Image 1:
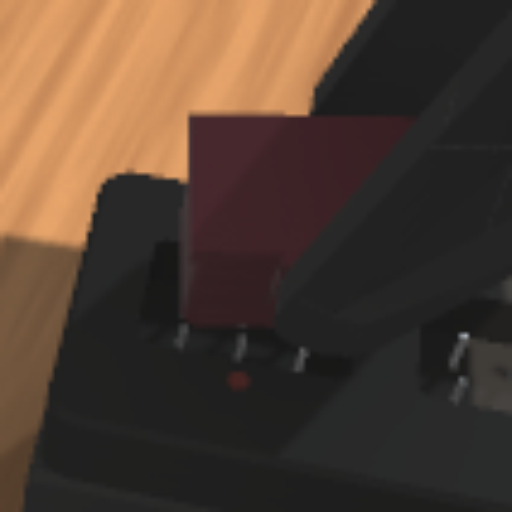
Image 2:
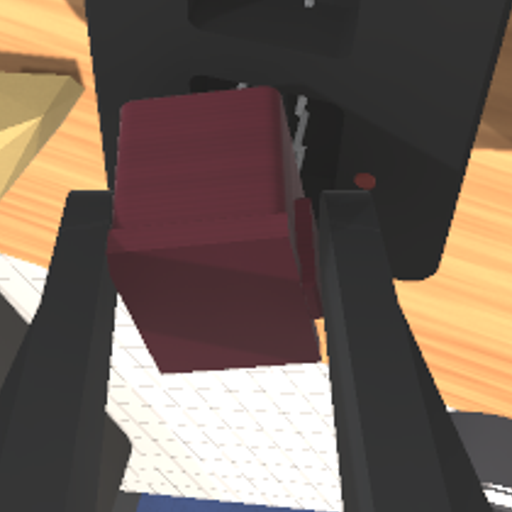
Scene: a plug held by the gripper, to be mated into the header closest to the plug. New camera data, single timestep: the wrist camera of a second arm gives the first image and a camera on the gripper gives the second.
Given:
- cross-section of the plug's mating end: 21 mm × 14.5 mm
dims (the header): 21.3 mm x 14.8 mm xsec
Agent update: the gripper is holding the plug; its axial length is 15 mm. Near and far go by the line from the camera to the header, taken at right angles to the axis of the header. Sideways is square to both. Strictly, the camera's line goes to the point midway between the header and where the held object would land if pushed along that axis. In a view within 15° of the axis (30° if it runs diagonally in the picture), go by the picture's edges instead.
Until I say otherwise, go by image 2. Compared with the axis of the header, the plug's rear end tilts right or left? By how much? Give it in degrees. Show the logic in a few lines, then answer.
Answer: Leading end at [218, 157]
10 mm back along its center line: [218, 254]
If it were straight, that would be at [189, 250]
The difference has a component of 29.5 px right
At about 11.36 px/mm, that's 29.5 / 11.36 = 2.6 mm
Its rear end leans asin(2.6 / 10) = 15° that way, so its leading end points left
Answer: Right, 15°

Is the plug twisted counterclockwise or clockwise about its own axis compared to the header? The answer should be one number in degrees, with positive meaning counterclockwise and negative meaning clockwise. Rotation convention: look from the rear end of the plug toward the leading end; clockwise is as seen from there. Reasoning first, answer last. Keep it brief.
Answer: Across its leading end, its midline runs from [144, 165] to [294, 149]
Matched to the header, that would run from [142, 157] to [294, 157]
So it's rolled about 10° counterclockwise
Answer: 10

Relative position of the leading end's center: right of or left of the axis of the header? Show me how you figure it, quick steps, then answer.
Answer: Leading end at [218, 157], header at [262, 155]
Gap along the axis ≈ 3.1 mm
Pushed straight in, it lands at [226, 131]
Its miss has a component of 41.5 px left
Scale that way ≈ 10.24 px/mm
Offset = 41.5 / 10.24 = 4.1 mm
Answer: Left

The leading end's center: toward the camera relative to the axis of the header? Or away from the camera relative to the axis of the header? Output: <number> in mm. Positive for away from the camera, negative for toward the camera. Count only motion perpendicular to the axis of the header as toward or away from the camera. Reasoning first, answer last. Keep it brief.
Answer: Image 2: leading end at [218, 157], header at [262, 155]
Image 1: leading end at [287, 265], header at [249, 307]
Let g be the gap along the axis, d the offset away from image 2's camera, and s the offset to the right in image 2
s ≈ -4.1 mm
In image 2 it looks 1.4 mm out along the axis: 0.83 g + 0.55 d + 0.01 s = 1.4
In image 1 it looks 2.4 mm across the axis (right is positive): -1.0 d - 0.07 s = 2.4
Solving: g = 3.1 mm, d = -2.1 mm
Answer: -2.1

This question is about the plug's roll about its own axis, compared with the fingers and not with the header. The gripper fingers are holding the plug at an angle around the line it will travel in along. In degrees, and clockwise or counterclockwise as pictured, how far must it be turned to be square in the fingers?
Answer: 10 degrees, clockwise

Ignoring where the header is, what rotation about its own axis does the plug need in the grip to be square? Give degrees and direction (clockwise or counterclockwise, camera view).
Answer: 10° clockwise
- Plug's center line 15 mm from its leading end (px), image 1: [314, 184]
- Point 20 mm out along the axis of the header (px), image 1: [292, 158]
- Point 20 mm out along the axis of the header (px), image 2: [208, 349]
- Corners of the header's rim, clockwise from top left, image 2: [189, 72], [345, 105], [329, 230], [192, 198]
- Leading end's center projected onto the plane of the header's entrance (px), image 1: [280, 286]

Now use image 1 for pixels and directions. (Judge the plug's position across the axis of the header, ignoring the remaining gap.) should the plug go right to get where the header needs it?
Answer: no

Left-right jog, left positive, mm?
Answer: 2.4 mm
